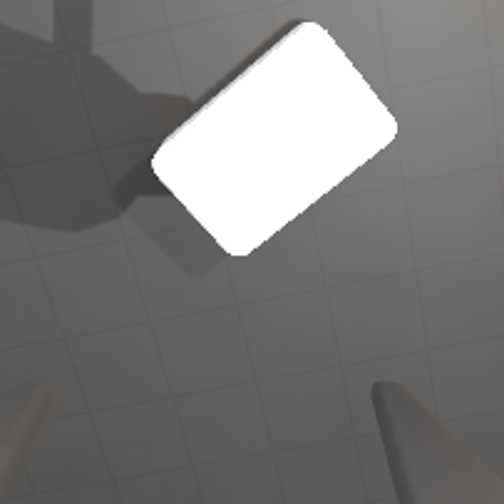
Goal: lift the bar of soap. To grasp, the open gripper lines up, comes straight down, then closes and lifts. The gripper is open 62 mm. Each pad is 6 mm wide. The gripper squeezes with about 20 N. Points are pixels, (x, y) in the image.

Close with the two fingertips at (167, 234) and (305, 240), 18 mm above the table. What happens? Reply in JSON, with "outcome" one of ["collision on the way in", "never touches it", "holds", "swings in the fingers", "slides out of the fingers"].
{"outcome": "slides out of the fingers"}
